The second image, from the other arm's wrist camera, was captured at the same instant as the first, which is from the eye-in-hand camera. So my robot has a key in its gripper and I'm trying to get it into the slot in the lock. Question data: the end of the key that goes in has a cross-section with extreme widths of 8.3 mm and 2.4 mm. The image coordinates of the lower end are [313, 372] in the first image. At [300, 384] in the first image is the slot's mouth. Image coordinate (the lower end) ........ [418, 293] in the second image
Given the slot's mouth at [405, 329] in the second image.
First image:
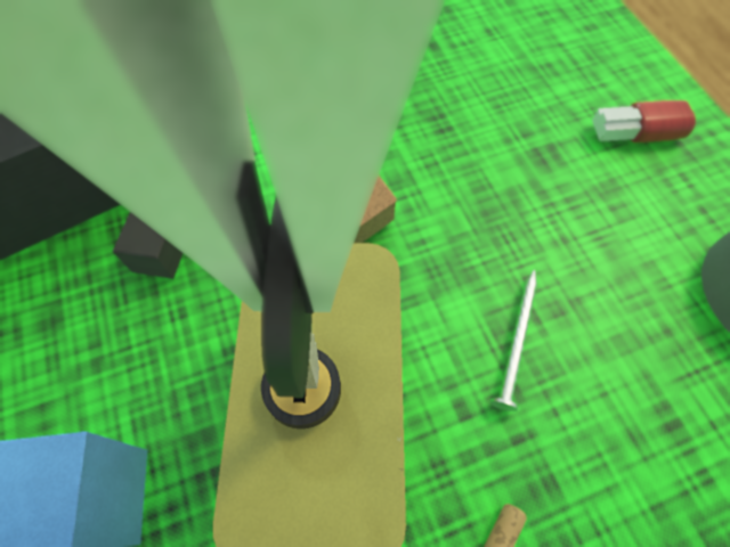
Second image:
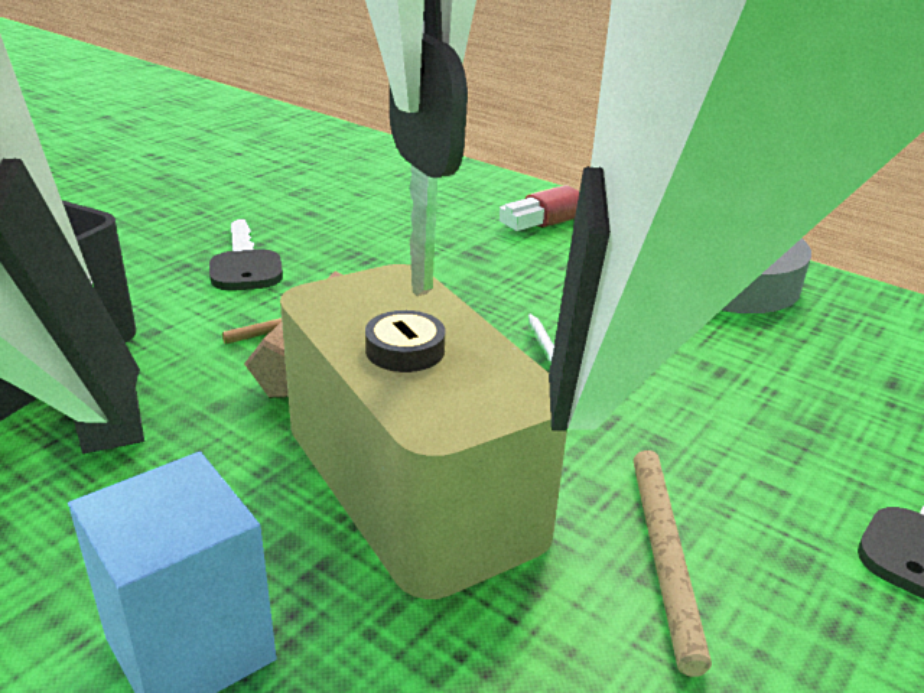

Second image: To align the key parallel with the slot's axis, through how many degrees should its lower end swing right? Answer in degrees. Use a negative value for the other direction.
1
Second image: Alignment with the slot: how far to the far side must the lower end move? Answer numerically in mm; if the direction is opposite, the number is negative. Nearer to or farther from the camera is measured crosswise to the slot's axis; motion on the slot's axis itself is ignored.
-2.3
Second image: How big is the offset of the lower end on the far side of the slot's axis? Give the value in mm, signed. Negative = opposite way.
2.3
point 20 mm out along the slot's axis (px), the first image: [289, 360]
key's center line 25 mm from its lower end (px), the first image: [304, 337]
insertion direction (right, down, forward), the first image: [-0.01, 0.44, 0.90]
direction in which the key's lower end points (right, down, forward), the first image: [-0.03, 0.43, 0.90]
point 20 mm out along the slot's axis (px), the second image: [405, 252]
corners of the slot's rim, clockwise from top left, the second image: [391, 322], [402, 319], [419, 337], [408, 340]
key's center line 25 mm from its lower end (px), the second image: [422, 191]
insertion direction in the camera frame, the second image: [-0.04, 0.84, 0.54]
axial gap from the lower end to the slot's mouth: 8.6 mm
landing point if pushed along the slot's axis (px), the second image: [418, 325]
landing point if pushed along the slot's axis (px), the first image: [316, 382]
